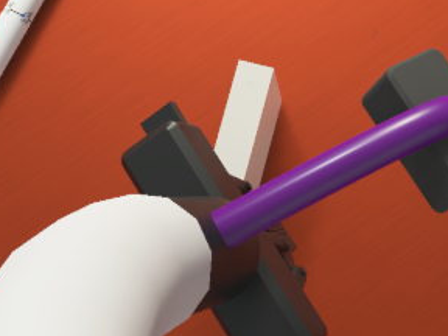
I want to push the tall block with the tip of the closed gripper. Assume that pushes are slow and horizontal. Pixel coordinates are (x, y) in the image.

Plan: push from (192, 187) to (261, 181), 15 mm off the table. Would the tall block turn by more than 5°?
Yes.
